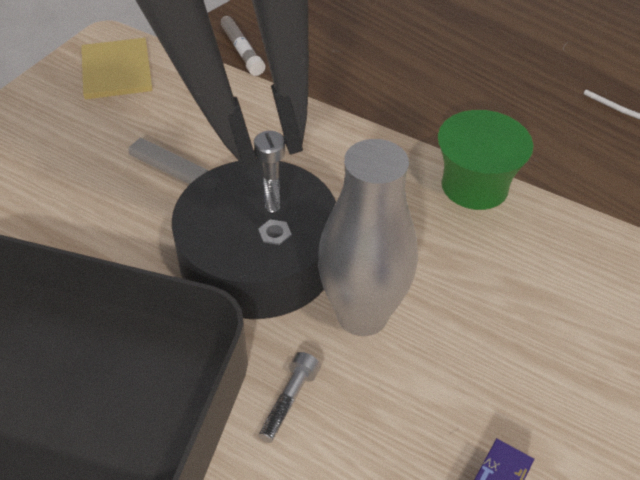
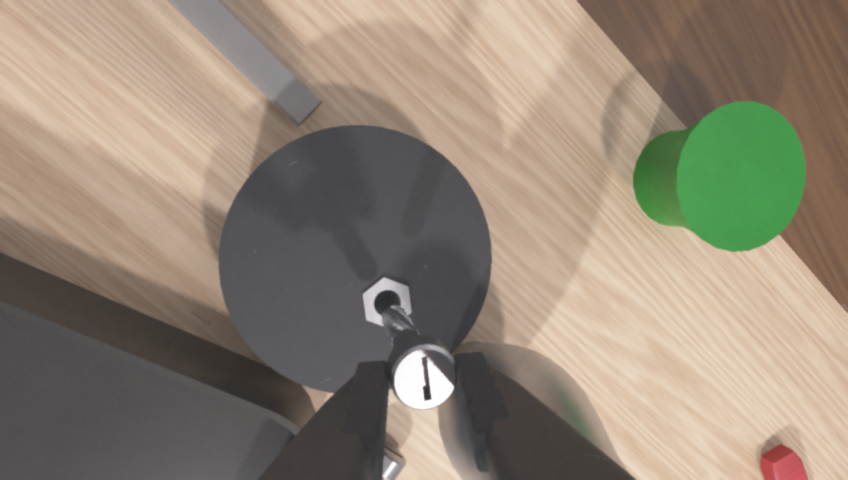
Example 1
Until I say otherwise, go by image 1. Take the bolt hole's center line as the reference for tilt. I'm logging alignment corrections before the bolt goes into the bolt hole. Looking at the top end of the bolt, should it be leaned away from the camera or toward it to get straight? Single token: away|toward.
away
